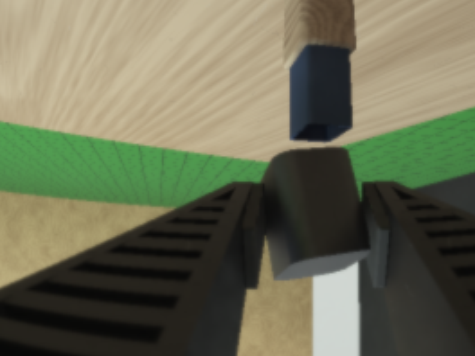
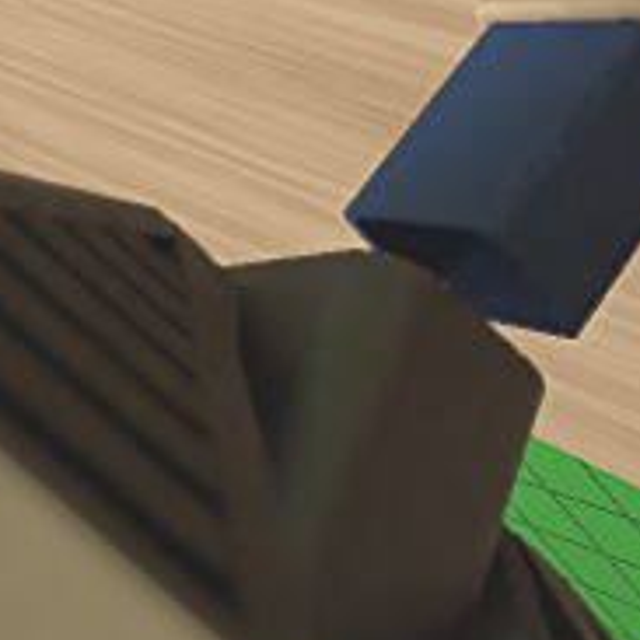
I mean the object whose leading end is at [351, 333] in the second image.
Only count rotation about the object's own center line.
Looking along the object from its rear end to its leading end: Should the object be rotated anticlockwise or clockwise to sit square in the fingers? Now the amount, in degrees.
15° anticlockwise
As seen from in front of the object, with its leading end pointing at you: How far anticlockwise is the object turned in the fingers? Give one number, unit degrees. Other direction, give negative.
15
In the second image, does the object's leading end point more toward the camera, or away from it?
Away
